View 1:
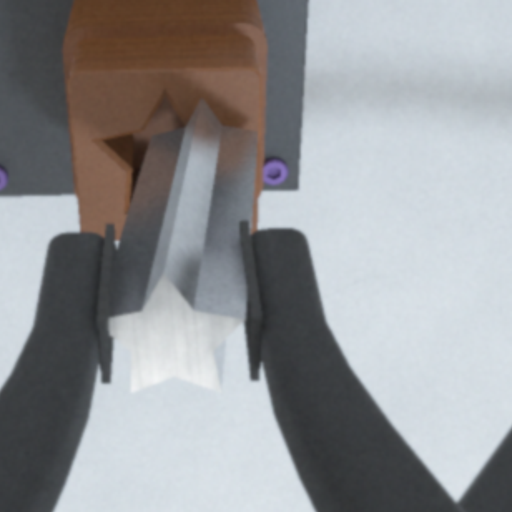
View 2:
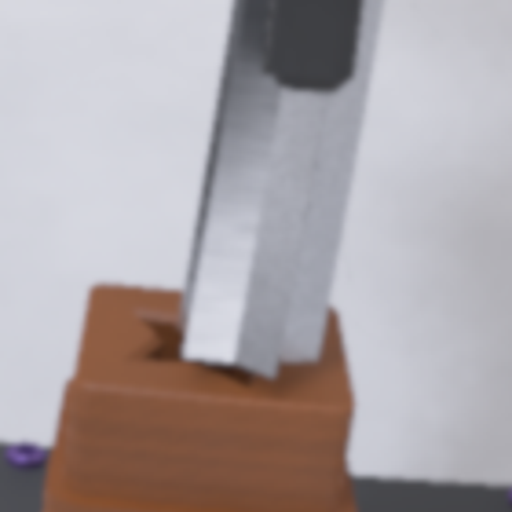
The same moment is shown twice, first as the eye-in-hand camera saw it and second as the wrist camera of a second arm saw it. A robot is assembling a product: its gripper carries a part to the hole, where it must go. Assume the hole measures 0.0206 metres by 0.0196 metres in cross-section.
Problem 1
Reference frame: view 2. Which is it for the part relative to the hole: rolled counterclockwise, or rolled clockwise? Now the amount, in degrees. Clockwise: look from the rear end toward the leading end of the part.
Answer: 4° counterclockwise
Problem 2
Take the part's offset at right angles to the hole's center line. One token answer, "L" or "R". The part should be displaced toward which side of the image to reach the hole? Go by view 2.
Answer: L
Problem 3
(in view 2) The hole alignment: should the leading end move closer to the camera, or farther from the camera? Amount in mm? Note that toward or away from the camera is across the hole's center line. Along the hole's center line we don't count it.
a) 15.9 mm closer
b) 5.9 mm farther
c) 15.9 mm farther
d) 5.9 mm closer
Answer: b
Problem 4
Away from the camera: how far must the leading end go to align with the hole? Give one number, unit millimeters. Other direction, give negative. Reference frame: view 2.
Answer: 5.9
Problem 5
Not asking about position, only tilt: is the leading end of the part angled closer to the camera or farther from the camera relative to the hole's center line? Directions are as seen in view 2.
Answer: closer
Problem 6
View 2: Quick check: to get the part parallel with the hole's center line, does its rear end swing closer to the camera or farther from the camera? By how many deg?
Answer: 7° closer
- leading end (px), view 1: (205, 149)
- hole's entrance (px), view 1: (166, 160)
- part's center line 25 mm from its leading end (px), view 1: (191, 225)
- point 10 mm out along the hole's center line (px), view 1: (167, 191)
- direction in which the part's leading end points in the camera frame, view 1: [0.11, -0.45, 0.88]
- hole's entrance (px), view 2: (215, 341)
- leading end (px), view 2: (242, 350)
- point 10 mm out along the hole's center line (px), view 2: (224, 260)
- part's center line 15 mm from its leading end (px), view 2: (265, 221)
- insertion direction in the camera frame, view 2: [-0.08, 0.97, 0.24]
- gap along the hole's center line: 1.9 mm
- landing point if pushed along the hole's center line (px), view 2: (240, 365)
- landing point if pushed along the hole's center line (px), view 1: (205, 143)
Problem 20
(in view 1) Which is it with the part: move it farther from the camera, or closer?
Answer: Move it farther from the camera, 2.7 mm.
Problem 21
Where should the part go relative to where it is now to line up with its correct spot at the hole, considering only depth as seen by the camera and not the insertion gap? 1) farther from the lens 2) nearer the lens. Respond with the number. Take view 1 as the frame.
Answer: 1
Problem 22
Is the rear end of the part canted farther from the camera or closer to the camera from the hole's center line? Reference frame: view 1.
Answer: closer
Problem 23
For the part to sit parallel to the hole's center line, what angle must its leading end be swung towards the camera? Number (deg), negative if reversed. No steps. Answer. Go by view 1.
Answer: 4
